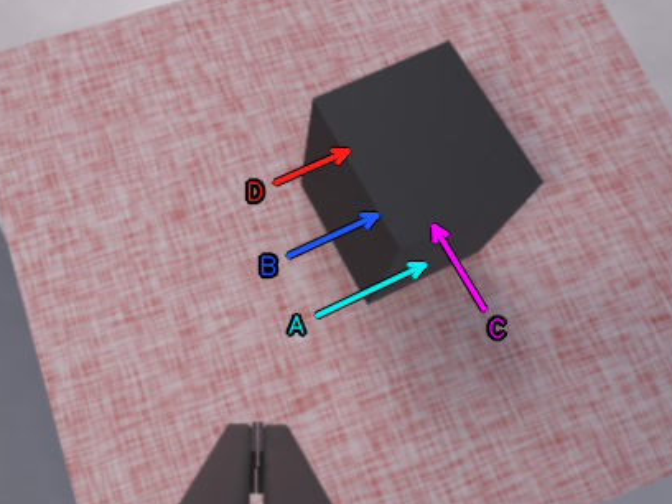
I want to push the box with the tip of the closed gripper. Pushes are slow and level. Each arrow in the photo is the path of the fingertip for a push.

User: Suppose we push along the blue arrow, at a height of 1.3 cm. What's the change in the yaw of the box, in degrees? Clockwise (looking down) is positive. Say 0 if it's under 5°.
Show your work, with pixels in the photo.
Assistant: The push goes from [289, 255] to [376, 215].
In the photo, it goes mostly right.
The center of mass is at [404, 183]. Projected to the push's height, it's at [393, 207].
The push's line passes through the center of mass.
Pushing right, through the center of mass, slides it with almost no turn.
Answer: 0
